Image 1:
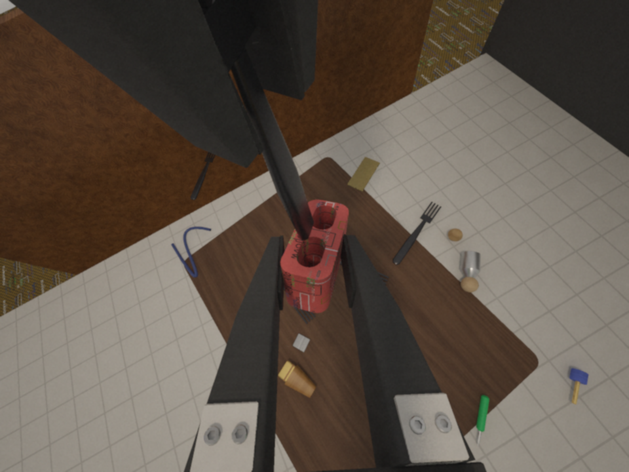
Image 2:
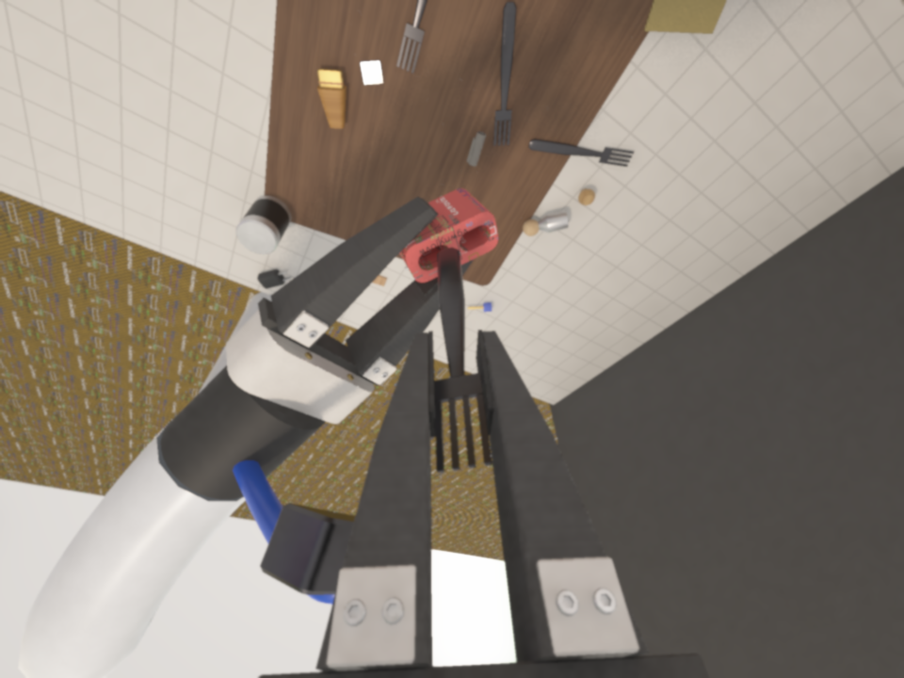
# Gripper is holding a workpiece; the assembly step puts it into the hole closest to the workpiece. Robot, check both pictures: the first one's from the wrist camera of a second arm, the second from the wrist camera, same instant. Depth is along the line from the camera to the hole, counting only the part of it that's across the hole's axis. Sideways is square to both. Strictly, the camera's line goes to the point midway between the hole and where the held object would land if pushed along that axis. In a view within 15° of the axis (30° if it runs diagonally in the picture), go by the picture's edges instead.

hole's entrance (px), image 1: (311, 251)
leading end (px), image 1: (307, 232)
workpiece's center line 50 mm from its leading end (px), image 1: (284, 174)
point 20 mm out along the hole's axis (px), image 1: (310, 225)
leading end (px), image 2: (448, 250)
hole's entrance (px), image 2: (434, 257)
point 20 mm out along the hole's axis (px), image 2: (447, 275)
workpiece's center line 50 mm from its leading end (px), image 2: (452, 307)
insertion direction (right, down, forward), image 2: [-0.36, -0.64, 0.68]
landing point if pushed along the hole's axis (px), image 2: (444, 246)
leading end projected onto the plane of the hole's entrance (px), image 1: (307, 238)
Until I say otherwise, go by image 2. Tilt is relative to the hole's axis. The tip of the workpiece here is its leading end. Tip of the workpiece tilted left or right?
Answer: Right
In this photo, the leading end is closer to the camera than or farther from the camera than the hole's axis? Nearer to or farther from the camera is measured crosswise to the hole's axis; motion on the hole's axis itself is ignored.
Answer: closer
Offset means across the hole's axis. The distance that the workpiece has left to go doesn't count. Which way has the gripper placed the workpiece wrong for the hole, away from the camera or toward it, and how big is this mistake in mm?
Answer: Toward the camera, 2.2 mm.
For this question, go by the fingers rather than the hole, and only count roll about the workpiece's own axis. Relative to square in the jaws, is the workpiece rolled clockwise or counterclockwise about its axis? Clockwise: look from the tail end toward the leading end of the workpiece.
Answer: counterclockwise
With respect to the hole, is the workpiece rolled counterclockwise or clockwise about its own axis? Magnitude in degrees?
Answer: clockwise, 3 degrees
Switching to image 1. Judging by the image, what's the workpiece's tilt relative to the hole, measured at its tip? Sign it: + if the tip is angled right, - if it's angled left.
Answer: 9°
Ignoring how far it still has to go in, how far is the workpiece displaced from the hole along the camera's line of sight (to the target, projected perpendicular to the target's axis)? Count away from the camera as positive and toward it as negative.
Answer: +8.8 mm
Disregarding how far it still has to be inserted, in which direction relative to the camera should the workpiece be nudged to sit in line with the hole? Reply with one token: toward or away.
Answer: toward
